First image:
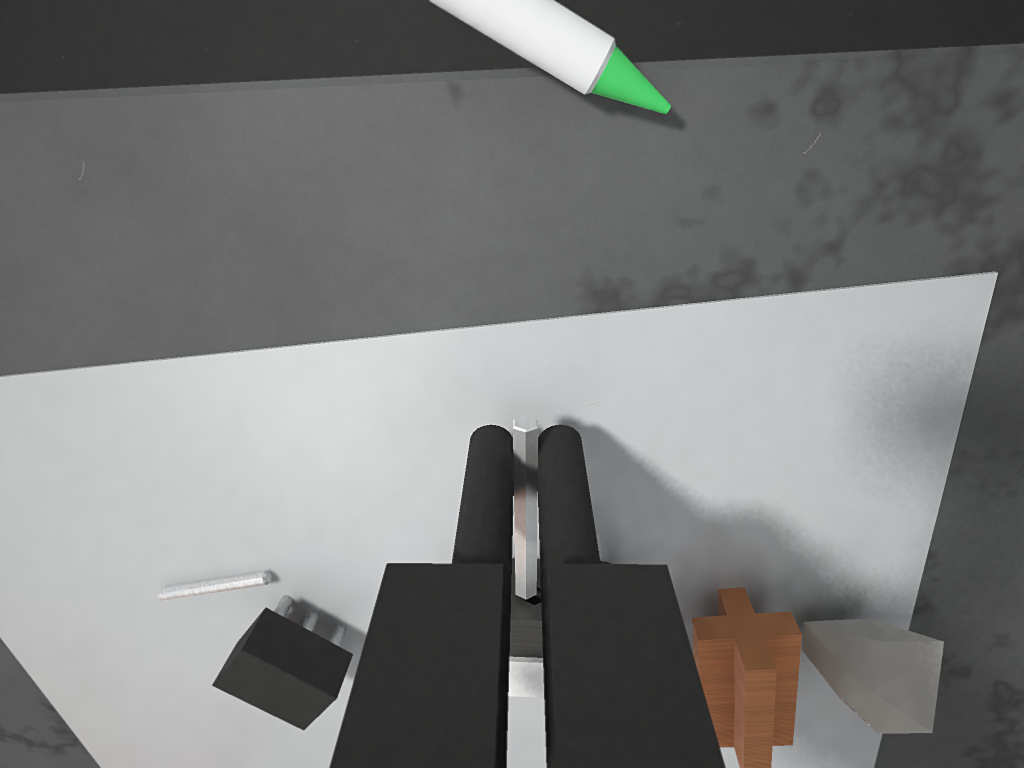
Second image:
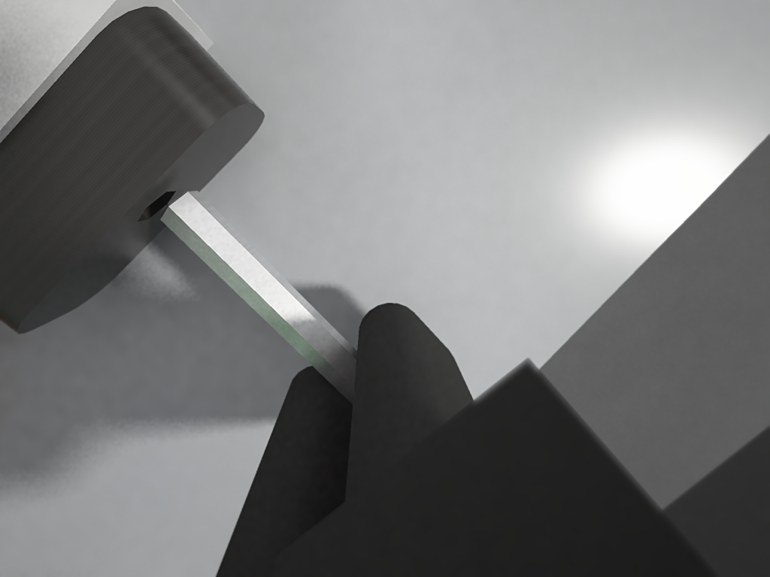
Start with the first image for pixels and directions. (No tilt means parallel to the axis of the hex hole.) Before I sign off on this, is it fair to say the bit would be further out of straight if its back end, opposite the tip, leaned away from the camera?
No

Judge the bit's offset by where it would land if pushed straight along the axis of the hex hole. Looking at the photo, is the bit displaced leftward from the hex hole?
Yes

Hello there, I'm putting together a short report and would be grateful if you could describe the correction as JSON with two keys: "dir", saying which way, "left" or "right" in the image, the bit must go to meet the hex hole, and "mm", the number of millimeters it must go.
{"dir": "right", "mm": 2.7}

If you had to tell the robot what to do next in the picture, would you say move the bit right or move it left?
I'd say move it right.
